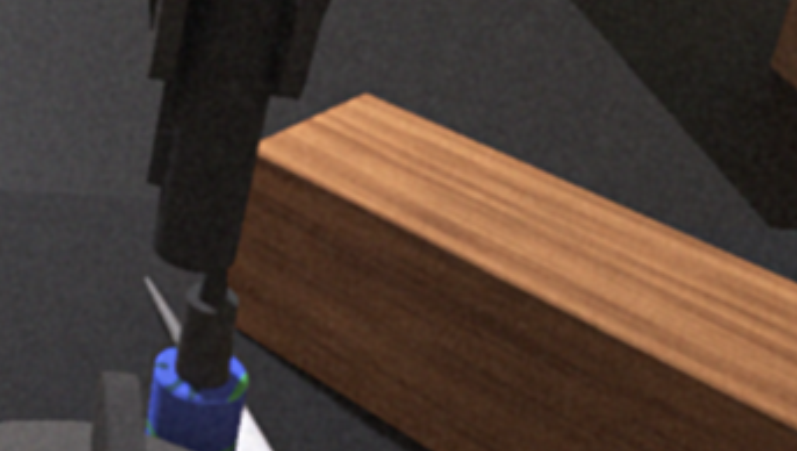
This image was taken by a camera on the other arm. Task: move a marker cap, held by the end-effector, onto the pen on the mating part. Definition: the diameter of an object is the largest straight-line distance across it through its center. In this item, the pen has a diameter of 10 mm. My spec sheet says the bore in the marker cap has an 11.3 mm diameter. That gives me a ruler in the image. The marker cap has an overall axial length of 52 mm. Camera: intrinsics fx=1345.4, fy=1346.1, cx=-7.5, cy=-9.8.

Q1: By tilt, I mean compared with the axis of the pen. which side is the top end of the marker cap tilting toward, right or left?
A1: right
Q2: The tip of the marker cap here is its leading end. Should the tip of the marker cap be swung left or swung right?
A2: It should be swung right.
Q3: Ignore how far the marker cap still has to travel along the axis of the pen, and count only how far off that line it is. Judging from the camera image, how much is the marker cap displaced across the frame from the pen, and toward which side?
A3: 4.3 mm toward the left
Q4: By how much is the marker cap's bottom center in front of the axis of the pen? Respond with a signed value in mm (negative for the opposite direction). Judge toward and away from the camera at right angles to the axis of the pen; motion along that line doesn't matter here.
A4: 5.1
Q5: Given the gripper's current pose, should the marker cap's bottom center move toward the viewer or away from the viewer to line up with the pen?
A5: Away
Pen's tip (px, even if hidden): (219, 246)
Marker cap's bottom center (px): (193, 249)
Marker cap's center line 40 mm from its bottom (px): (236, 32)
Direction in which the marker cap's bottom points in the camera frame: [-0.11, 0.92, 0.38]
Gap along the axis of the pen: 1.7 mm
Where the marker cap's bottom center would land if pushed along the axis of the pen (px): (192, 258)
